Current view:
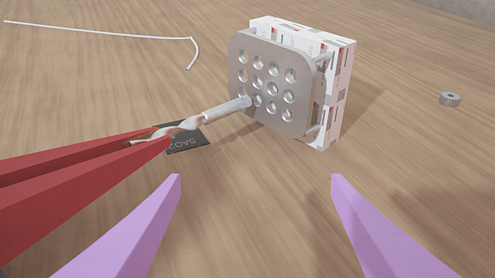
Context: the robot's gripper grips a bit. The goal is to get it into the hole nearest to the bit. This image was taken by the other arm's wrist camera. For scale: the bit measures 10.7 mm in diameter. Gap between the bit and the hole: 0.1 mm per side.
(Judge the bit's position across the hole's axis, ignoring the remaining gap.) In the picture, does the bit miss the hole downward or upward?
It misses upward in the picture.
